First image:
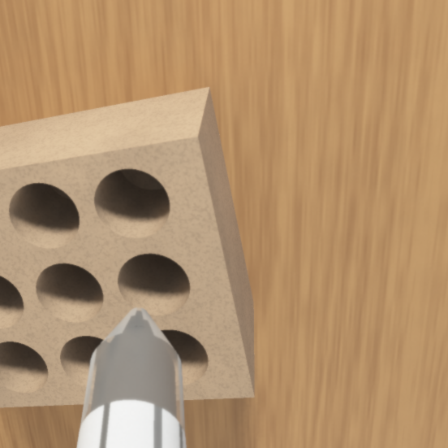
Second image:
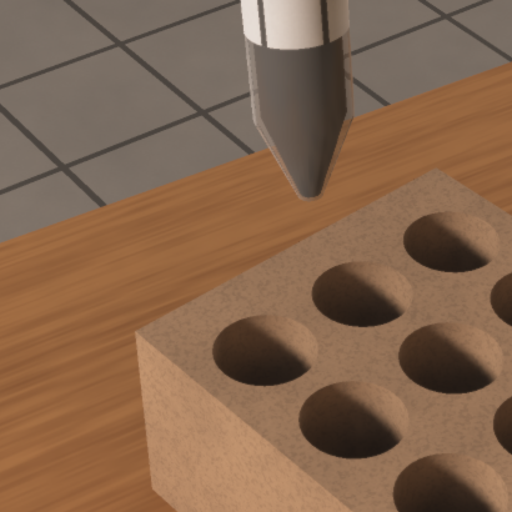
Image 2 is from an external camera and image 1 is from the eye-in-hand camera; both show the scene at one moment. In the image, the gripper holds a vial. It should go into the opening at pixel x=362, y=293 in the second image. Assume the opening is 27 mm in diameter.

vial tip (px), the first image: [138, 315]
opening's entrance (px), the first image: [153, 285]
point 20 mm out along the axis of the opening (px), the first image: [144, 319]
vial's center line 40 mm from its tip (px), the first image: [132, 425]
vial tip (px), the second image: [310, 195]
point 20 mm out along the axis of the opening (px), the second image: [363, 234]
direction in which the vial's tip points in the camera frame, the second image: [0.05, 0.81, 0.59]
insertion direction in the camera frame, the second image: [-0.02, 0.73, 0.68]
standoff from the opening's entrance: 36.8 mm
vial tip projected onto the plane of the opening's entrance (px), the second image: [311, 307]
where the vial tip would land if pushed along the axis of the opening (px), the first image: [156, 250]
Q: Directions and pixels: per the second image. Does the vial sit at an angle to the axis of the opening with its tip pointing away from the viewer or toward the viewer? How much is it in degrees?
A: toward, 7.3°
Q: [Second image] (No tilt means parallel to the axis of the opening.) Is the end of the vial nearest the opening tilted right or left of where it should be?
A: right
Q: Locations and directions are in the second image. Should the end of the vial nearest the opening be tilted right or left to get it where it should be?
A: left
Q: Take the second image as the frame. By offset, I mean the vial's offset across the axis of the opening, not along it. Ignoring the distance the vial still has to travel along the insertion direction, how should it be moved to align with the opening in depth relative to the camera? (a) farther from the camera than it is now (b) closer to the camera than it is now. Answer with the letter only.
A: a
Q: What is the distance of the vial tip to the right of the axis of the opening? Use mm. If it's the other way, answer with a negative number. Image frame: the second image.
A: -13.4
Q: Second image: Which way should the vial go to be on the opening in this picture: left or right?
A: right
